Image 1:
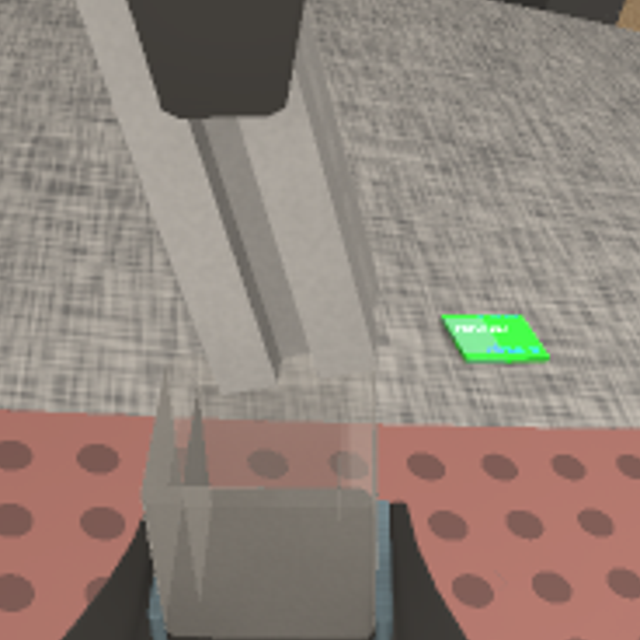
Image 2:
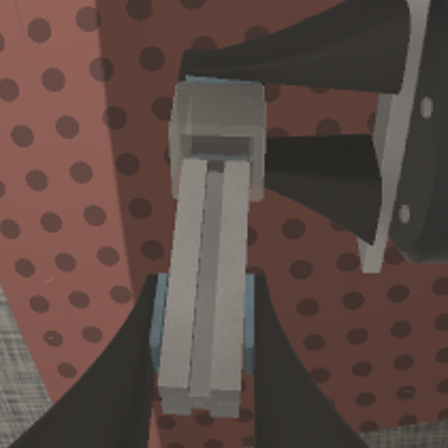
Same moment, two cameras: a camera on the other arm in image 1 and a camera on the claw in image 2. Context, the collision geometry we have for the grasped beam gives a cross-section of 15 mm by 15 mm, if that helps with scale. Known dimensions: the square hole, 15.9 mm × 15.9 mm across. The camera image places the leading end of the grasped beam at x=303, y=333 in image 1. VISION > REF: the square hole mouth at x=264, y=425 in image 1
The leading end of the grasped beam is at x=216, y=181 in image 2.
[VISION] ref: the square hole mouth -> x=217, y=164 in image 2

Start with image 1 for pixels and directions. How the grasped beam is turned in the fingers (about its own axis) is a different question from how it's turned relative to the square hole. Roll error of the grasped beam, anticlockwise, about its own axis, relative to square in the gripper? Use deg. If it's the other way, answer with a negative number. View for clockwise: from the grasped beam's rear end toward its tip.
-2
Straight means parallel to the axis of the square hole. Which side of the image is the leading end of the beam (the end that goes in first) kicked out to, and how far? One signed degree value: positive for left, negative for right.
-13°
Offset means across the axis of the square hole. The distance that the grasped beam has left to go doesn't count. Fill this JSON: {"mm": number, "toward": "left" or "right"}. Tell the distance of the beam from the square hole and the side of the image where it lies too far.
{"mm": 4.4, "toward": "right"}
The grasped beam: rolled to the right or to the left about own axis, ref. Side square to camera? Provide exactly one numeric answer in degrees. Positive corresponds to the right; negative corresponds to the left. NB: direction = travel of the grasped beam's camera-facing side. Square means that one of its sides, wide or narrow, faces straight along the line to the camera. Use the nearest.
-13
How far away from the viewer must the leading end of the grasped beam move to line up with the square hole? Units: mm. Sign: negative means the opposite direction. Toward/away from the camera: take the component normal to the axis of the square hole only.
0.6
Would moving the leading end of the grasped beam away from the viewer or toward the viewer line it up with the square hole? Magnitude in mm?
away, 0.6 mm
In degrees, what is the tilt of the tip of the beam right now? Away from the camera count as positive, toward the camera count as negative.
-2°
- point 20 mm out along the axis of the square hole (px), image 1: x=254, y=266
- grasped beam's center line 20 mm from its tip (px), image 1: x=246, y=154
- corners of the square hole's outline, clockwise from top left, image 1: x=197, y=377, x=340, y=377, x=339, y=479, x=180, y=478
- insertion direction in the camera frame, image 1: [0.00, 0.80, 0.60]
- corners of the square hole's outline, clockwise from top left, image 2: x=184, y=137, x=249, y=139, x=248, y=190, x=186, y=188
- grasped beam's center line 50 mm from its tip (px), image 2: x=201, y=384
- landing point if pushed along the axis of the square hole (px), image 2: x=218, y=150
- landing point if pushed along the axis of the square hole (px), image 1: x=306, y=427
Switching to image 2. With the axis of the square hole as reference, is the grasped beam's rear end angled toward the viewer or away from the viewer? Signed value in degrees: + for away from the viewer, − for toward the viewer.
13
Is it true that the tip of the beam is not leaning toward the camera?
No
